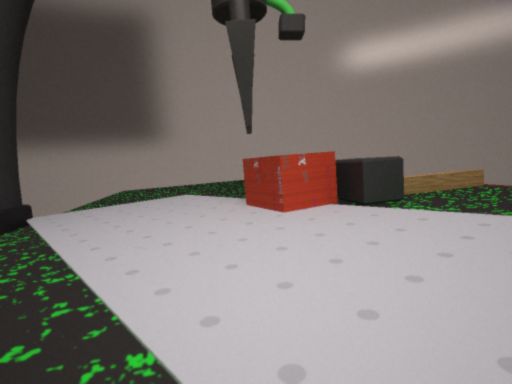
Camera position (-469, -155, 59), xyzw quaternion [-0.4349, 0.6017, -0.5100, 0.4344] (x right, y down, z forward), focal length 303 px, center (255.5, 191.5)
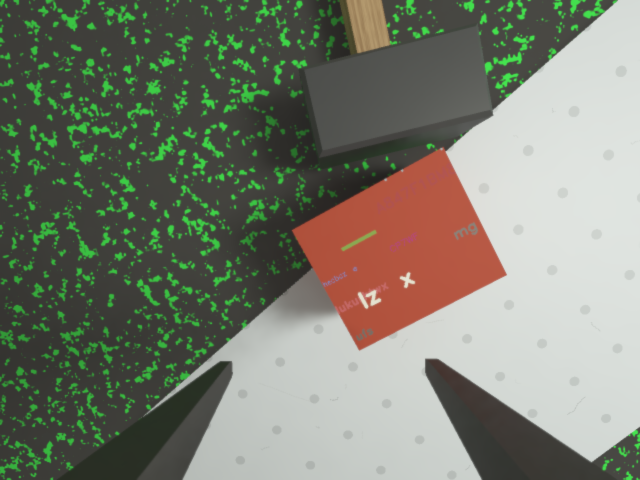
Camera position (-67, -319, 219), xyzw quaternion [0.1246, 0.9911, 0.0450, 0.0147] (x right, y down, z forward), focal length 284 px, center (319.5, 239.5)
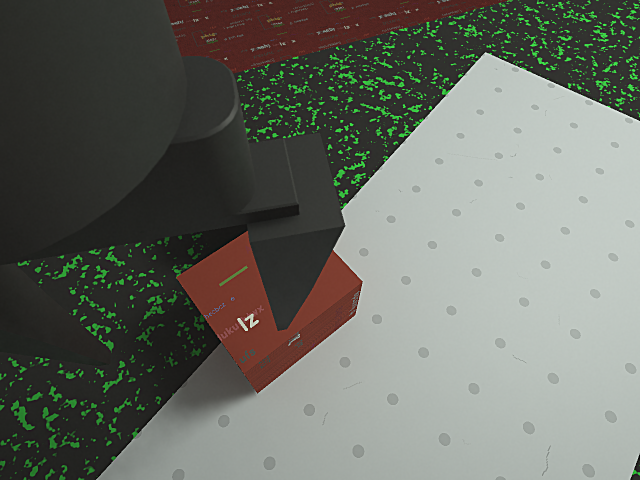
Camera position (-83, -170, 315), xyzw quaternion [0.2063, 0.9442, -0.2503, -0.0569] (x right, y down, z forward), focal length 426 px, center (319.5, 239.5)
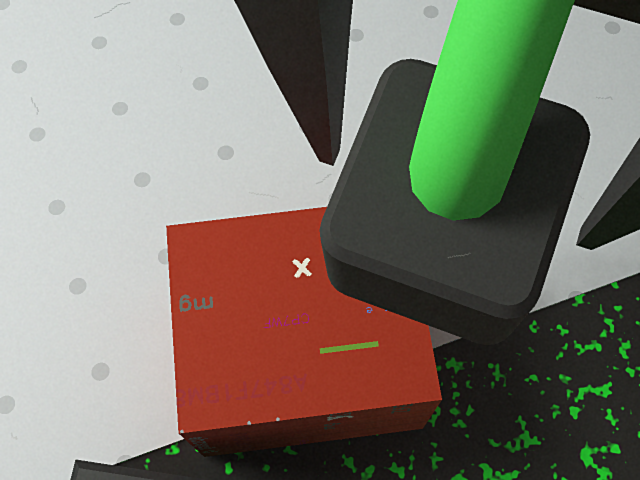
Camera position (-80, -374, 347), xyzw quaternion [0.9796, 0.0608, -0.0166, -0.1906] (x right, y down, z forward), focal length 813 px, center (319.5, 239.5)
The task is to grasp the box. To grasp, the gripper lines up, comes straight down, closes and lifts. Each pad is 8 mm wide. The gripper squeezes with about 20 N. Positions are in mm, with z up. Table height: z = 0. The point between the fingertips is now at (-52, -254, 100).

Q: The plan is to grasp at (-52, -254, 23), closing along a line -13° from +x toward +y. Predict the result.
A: A finger hits the box on the way in.
